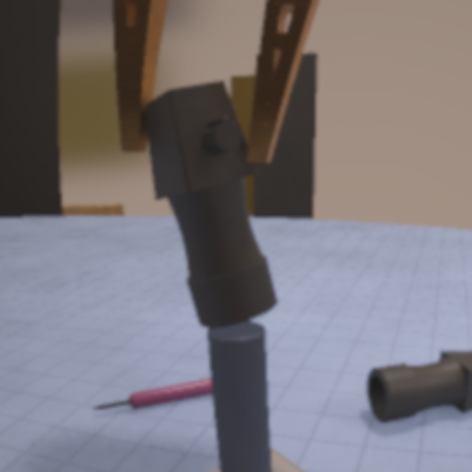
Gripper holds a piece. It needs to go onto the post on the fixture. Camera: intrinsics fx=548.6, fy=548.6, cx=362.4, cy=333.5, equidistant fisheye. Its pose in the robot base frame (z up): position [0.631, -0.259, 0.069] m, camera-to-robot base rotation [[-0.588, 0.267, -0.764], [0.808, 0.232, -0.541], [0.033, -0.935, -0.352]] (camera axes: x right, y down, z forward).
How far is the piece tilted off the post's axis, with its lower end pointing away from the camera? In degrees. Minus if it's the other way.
-3
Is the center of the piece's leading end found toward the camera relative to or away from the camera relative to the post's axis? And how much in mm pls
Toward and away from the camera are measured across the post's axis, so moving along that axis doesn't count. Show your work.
Lower end at (238, 312), post at (236, 330)
Gap along the axis ≈ 2.3 mm
Pushed straight on, it lands at (238, 321)
Its miss has a component of 8.1 px away from the camera
Scale that way ≈ 1.46 px/mm
Offset = 8.1 / 1.46 = 5.5 mm
Answer: Away, 5.5 mm
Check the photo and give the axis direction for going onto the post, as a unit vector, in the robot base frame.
[0.00, 0.00, -1.00]
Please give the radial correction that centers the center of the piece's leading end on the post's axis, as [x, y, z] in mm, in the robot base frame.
[4.1, 3.8, 0.0]
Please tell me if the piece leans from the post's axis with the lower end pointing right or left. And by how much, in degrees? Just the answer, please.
Right, 13°
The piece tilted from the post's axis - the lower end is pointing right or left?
Right
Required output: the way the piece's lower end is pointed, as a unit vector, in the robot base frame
[-0.13, 0.19, -0.97]
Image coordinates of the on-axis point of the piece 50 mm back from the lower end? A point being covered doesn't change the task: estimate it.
(185, 103)
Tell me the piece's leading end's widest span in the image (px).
82 px
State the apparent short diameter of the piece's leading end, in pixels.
21 px
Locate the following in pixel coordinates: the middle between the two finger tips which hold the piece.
(194, 155)
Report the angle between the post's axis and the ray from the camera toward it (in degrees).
70°
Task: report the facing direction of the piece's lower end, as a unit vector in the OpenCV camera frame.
[0.20, 0.92, 0.34]
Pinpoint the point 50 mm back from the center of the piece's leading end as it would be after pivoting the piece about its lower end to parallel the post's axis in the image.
(235, 94)
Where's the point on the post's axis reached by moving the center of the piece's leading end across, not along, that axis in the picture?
(235, 320)
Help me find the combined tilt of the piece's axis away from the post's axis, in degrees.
13°
